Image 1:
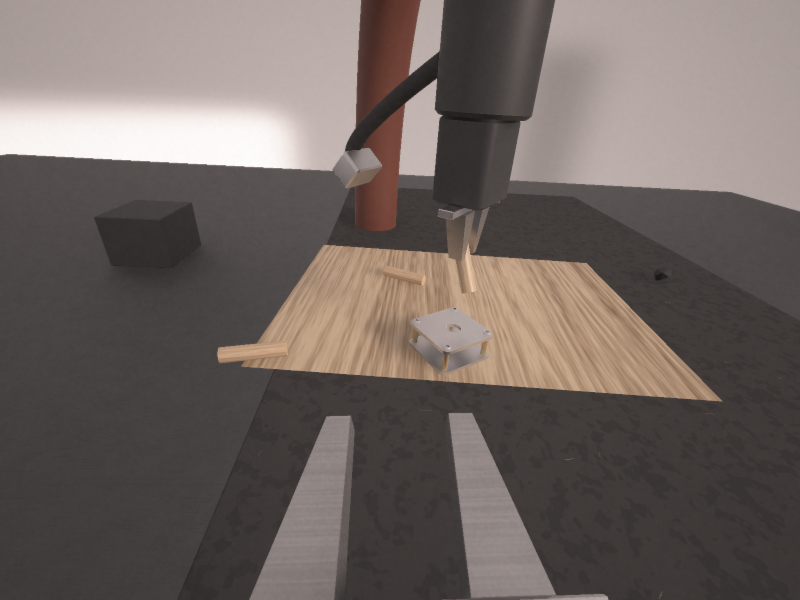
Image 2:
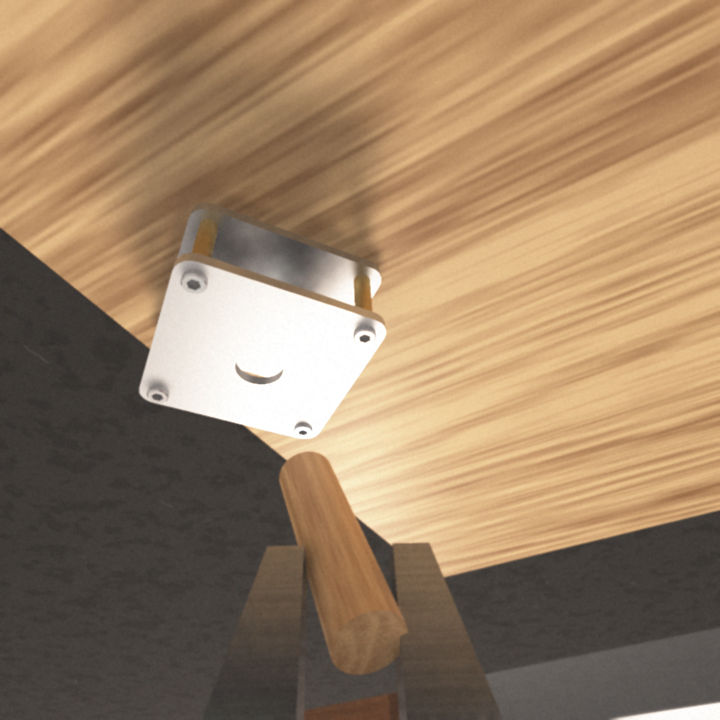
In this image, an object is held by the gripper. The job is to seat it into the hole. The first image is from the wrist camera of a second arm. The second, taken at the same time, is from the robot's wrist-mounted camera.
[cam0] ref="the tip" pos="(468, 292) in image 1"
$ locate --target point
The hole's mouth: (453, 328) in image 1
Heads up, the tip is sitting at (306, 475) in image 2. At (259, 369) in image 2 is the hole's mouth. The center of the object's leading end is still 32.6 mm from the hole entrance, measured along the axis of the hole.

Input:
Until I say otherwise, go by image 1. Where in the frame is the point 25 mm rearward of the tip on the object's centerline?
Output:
(464, 264)

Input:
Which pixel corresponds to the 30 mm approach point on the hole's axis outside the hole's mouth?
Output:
(457, 299)

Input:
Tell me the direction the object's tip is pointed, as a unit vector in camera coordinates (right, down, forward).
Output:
[0.18, 0.98, 0.04]

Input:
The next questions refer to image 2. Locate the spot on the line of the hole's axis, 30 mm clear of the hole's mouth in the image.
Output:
(248, 458)

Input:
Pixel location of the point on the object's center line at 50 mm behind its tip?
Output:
(362, 624)

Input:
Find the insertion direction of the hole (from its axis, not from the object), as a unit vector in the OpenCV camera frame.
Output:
[-0.03, -0.74, 0.67]

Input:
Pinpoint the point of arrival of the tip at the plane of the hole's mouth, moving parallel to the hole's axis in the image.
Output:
(309, 378)

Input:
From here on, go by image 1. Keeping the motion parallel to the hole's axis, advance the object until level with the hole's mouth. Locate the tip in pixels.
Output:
(464, 323)

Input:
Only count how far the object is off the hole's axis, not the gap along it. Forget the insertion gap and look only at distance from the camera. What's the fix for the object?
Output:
Move it toward the camera.

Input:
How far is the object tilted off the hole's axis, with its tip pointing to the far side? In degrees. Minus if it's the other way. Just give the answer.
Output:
-24.1

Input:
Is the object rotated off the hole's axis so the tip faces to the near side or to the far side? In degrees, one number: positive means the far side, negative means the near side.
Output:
-24.1

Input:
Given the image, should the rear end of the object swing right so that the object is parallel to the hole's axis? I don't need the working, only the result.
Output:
Yes

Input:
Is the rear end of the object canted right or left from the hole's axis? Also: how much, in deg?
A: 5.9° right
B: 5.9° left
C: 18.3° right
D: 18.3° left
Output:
D

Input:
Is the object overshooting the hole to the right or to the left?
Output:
right
